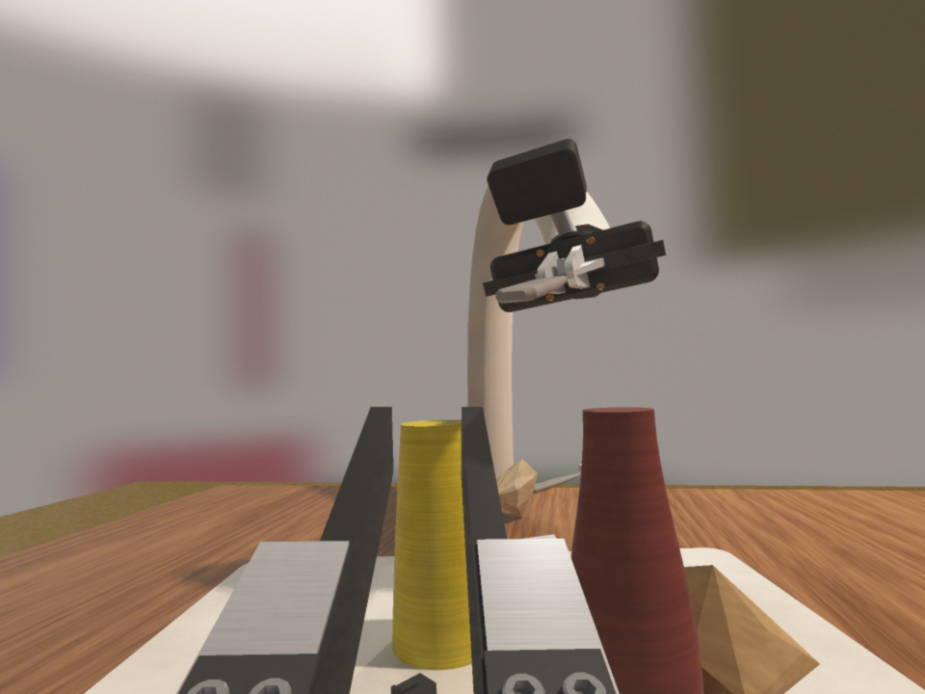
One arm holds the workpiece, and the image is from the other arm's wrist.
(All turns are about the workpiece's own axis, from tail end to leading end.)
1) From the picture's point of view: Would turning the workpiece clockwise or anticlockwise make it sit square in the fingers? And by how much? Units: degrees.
Anticlockwise, 7°
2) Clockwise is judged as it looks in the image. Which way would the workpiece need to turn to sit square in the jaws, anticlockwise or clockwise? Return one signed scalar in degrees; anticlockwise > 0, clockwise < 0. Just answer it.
7
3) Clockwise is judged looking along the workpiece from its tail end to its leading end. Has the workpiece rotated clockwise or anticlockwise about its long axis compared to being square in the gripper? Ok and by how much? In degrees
Anticlockwise, 7°
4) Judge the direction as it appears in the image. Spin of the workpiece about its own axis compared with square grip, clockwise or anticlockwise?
Clockwise
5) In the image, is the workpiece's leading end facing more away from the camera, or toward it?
Toward
